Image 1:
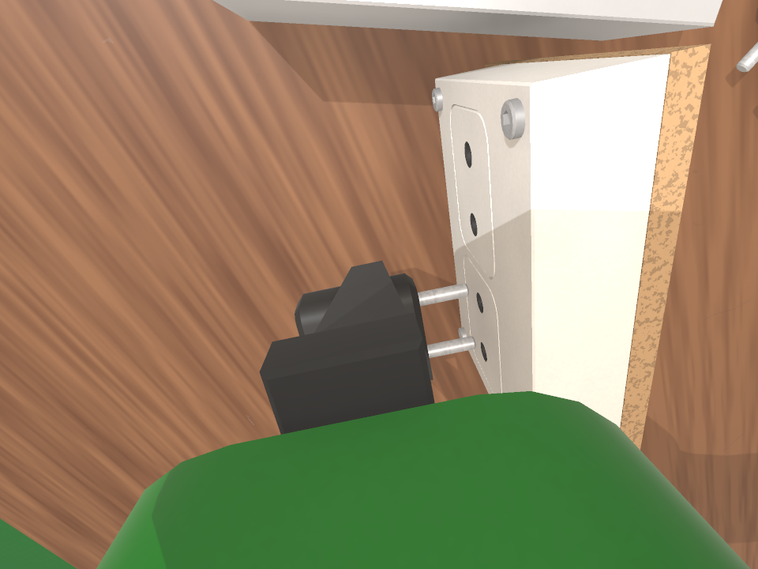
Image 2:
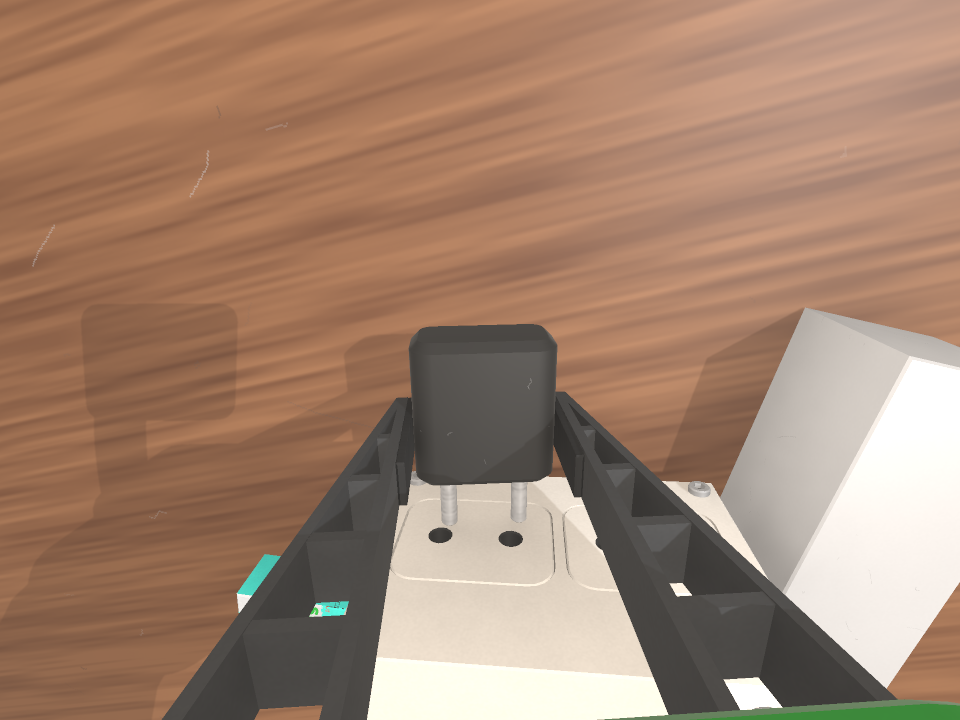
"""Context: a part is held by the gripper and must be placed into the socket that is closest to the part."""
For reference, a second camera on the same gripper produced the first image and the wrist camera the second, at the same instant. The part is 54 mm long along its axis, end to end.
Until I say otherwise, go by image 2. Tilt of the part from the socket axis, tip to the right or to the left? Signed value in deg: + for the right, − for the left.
-0.2

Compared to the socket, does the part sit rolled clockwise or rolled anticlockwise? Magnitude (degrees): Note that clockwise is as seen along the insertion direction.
anticlockwise, 8.5 degrees

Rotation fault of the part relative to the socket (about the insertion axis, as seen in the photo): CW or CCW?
CCW

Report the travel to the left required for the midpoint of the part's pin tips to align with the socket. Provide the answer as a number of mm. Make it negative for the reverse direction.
2.5

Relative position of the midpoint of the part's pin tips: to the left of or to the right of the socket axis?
right

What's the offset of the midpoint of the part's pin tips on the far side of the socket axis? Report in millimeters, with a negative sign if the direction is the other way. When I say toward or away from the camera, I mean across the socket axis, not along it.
4.3

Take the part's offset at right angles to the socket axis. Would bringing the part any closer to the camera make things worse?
No
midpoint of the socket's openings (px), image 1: (481, 328)
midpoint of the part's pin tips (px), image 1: (471, 316)
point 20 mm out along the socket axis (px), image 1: (419, 340)
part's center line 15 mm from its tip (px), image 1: (425, 325)
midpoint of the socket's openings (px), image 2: (475, 536)
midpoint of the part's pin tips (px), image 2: (484, 520)
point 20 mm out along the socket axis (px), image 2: (474, 472)
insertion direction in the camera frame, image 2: [0.01, 0.94, 0.33]
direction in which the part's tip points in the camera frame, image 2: [0.01, 0.94, 0.33]
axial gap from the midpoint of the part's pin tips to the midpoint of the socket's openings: 2.0 mm
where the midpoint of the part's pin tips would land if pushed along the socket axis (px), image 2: (484, 526)
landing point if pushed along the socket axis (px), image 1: (477, 315)
